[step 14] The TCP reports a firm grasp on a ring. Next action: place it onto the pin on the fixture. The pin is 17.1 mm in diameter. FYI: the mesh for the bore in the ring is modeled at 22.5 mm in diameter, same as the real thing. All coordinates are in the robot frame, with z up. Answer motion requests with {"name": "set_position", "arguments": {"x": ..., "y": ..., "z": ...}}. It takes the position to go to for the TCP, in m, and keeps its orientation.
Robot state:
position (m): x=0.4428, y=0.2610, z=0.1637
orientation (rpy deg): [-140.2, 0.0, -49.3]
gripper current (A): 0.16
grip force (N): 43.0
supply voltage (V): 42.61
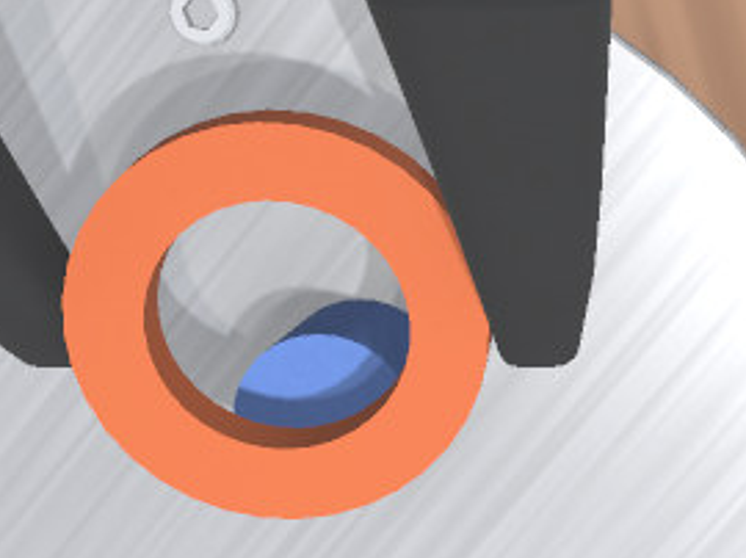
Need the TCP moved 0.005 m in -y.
{"name": "set_position", "arguments": {"x": 0.4428, "y": 0.2560, "z": 0.1637}}
